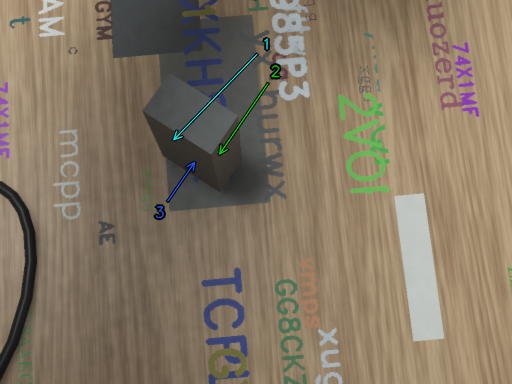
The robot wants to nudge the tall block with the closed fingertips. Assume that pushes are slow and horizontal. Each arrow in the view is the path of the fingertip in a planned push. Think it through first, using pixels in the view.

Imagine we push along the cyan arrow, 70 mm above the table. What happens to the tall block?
Center of mass: (196, 137)
Path: (257, 54) to (173, 139)
The push is 70 mm up, and the edge of the base is 12 mm past the center of mass.
Tipping takes table friction over about 0.2, and most tables have more.
Answer: It starts to tip over.
